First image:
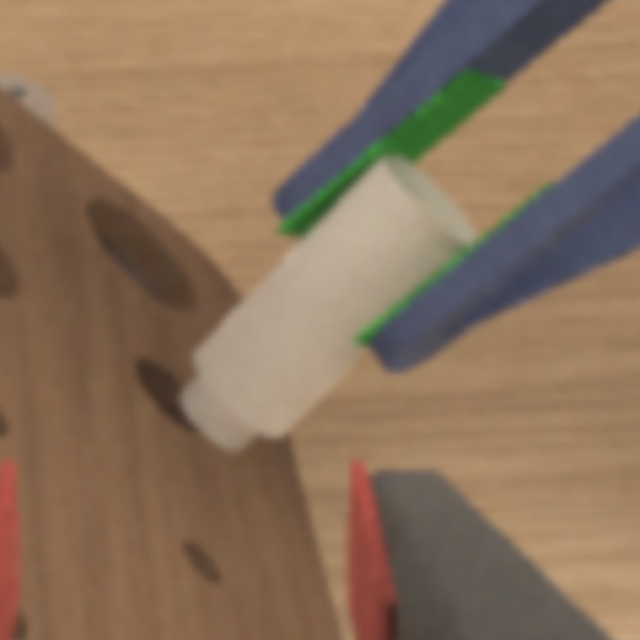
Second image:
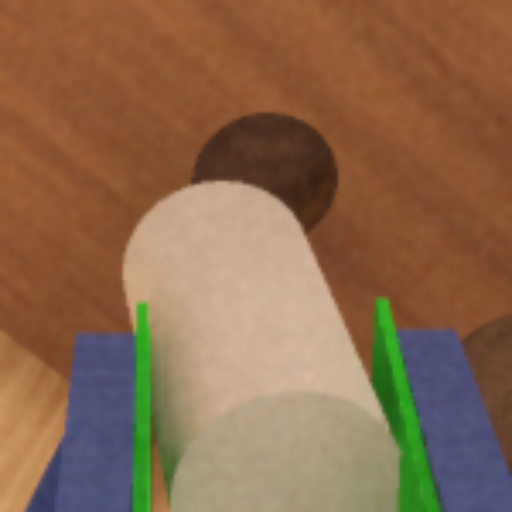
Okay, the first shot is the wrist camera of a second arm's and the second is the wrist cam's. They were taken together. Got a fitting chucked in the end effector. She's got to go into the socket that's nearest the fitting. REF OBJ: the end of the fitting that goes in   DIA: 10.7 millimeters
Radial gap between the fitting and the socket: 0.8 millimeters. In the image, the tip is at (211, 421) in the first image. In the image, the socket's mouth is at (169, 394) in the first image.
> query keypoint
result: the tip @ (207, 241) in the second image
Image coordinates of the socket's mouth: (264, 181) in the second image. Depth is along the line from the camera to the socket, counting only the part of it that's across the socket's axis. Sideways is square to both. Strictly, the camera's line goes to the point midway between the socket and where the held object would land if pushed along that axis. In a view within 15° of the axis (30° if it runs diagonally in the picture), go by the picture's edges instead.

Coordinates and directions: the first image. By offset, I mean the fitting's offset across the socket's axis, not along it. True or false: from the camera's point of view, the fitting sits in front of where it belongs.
False

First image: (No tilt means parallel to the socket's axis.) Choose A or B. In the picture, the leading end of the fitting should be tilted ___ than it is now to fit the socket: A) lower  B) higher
B

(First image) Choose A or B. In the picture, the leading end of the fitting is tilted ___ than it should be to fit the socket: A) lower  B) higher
A
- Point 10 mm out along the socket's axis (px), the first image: (225, 344)
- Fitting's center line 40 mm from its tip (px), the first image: (429, 199)
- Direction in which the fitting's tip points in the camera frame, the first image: [-0.65, 0.65, 0.40]
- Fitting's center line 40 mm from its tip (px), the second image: (288, 494)
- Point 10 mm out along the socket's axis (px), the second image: (277, 232)
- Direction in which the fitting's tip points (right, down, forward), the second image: [-0.09, -0.44, 0.89]
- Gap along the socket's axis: 0.5 mm
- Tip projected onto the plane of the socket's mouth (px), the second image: (207, 239)
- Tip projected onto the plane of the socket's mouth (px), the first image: (208, 423)
